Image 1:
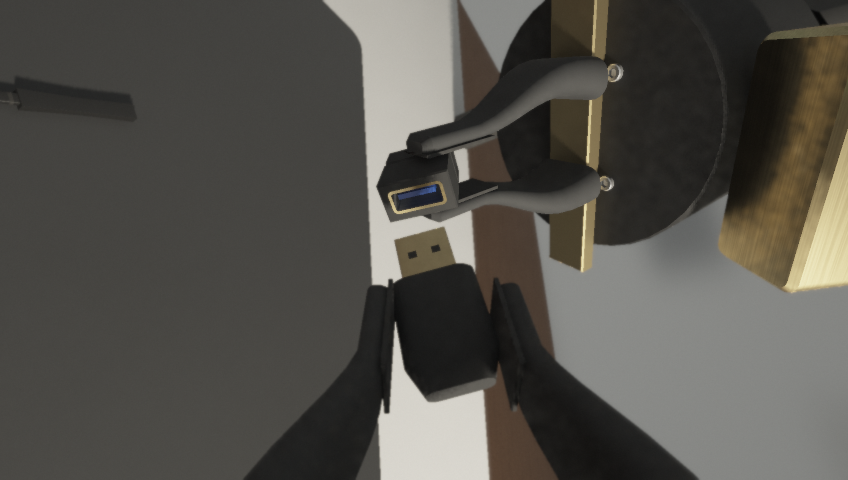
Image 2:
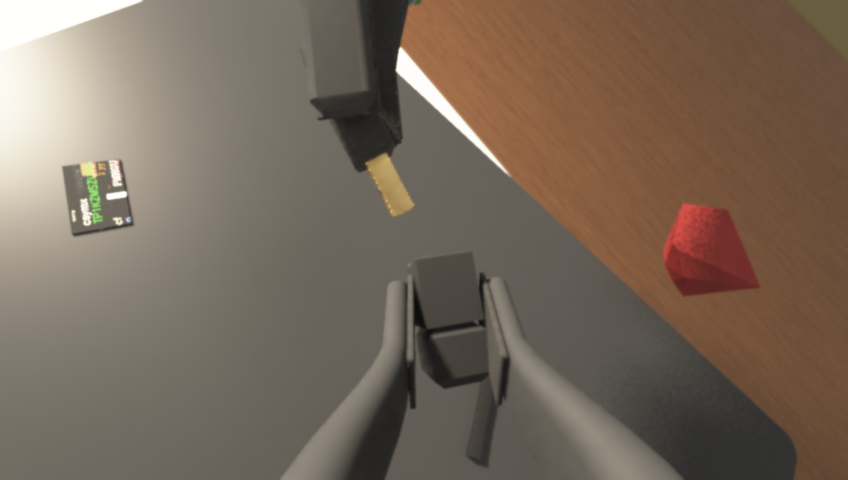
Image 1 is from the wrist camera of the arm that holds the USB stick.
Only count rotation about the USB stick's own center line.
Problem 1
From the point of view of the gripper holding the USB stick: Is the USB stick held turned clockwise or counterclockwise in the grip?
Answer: counterclockwise
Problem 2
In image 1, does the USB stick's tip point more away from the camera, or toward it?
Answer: away
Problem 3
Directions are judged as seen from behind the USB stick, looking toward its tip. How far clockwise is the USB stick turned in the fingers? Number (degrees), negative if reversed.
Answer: -10
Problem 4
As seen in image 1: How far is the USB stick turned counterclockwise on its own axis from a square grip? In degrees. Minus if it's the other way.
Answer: +10
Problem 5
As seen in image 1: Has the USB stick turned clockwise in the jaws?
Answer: no
